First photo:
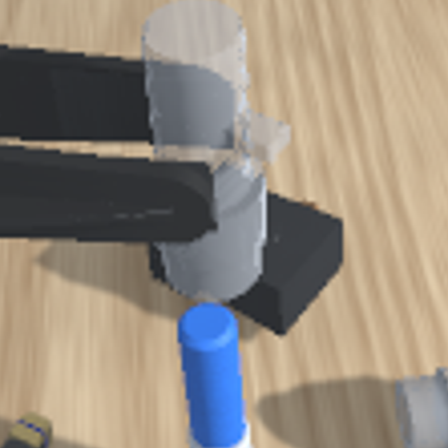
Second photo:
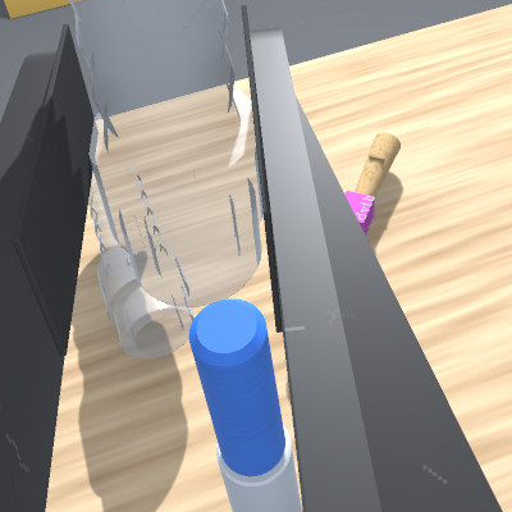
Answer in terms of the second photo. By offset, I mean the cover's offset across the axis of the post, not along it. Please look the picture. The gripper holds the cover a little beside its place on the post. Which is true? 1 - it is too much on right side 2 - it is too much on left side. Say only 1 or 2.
2
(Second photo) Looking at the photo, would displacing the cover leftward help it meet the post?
No
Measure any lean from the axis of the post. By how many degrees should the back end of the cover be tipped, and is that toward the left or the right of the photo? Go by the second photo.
1.6°, toward the left.
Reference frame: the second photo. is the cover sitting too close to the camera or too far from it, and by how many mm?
too far from the camera, 3.0 mm
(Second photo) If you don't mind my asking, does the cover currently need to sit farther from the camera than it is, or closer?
closer
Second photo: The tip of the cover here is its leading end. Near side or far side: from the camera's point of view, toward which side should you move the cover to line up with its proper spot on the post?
Near side
